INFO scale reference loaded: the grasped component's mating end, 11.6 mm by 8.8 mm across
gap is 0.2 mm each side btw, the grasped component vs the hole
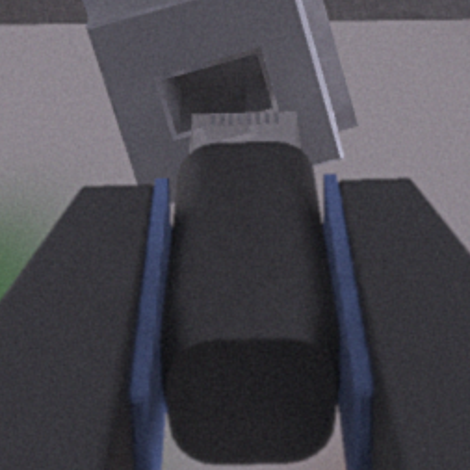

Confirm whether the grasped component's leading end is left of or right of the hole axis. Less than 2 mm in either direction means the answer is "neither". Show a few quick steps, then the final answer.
Tip at (245, 139), hole at (216, 94)
Gap along the axis ≈ 8.6 mm
Pushed straight in, it lands at (244, 115)
Its miss has a component of 28.9 px right
Scale that way ≈ 8.36 px/mm
Offset = 28.9 / 8.36 = 3.5 mm
=> Right
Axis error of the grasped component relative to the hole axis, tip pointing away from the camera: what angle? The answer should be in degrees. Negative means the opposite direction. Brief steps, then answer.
Tip at (245, 139)
50 mm back along its center line: (251, 390)
If it were straight, that would be at (247, 376)
The difference has a component of 14.1 px away from the camera
At about 12.42 px/mm, that's 14.1 / 12.42 = 1.1 mm
Its tail end leans asin(1.1 / 50) = 1° that way, so its tip points toward the camera
=> -1
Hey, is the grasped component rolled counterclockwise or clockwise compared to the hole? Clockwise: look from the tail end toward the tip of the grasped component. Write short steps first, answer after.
Across its tip, its midline runs from (193, 141) to (296, 138)
Matched to the hole, that would run from (195, 153) to (294, 126)
So it's rolled about 15° clockwise
=> Clockwise
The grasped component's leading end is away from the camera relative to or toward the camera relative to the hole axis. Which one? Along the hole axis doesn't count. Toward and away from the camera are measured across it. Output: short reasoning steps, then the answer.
Tip at (245, 139), hole at (216, 94)
Gap along the axis ≈ 8.6 mm
Pushed straight in, it lands at (244, 115)
Its miss has a component of 20.1 px away from the camera
Scale that way ≈ 7.98 px/mm
Offset = 20.1 / 7.98 = 2.5 mm
=> Away
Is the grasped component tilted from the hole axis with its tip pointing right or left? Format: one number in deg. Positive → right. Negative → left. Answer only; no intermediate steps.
0
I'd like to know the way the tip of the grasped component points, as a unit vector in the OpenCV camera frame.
[-0.01, -0.24, 0.97]
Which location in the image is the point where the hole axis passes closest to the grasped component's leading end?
(215, 117)
